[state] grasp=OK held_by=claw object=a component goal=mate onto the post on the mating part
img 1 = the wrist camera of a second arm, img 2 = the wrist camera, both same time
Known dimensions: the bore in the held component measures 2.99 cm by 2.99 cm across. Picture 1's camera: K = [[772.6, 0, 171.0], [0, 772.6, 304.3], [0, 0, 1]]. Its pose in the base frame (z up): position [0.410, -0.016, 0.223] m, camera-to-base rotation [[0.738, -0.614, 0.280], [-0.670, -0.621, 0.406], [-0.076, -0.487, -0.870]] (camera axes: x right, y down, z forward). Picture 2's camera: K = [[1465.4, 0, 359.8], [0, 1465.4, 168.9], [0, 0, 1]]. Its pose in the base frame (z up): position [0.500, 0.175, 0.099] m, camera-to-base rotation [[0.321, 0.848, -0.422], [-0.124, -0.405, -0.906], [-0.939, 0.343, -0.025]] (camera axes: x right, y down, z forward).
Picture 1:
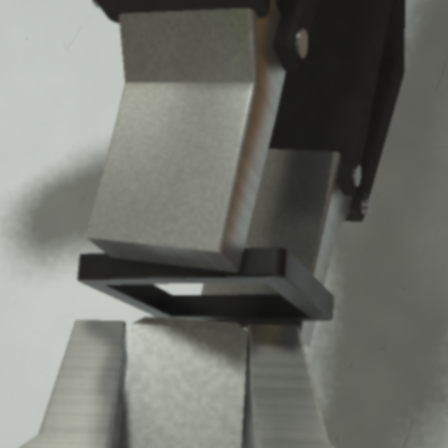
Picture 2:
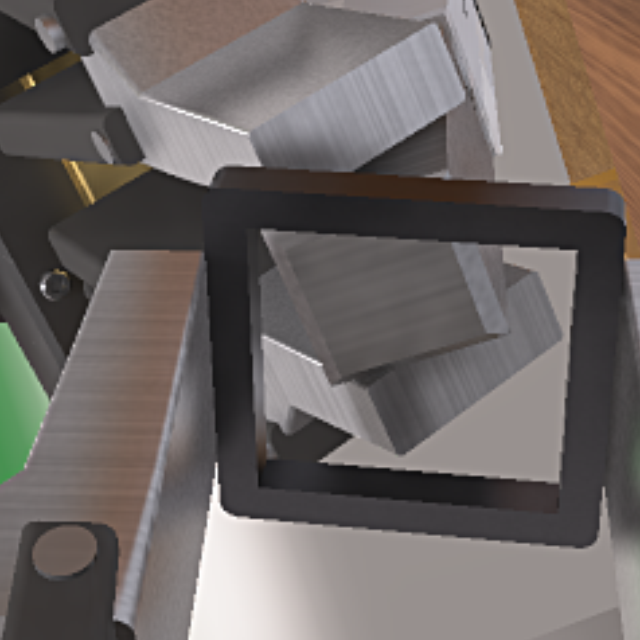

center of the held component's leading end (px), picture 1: (212, 301)
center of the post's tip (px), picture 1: (191, 331)
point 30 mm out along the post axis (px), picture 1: (203, 182)
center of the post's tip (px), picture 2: (386, 292)
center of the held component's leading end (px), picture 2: (413, 348)
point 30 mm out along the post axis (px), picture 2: (377, 475)
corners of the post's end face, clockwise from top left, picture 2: (284, 249), (435, 201), (486, 334), (340, 377)
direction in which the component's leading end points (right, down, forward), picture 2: [0.14, -0.46, 0.88]
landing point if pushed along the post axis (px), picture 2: (413, 314)
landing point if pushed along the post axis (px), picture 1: (209, 335)
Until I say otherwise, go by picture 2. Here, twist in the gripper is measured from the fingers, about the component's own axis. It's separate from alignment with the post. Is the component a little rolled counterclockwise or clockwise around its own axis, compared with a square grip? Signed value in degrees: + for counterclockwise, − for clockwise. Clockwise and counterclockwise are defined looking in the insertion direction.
0
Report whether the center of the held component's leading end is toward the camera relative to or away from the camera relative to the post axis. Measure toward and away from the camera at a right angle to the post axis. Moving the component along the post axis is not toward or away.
away
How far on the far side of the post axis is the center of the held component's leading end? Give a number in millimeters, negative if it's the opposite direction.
2.4
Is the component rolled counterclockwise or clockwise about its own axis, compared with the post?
clockwise
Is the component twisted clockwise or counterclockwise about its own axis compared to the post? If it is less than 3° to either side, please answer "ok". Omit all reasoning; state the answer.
clockwise
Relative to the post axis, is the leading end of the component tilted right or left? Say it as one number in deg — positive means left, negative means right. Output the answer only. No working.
-6
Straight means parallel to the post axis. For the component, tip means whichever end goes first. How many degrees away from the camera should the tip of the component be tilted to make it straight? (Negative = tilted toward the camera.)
2°
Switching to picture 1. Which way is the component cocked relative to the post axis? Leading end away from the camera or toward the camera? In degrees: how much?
away, 6°
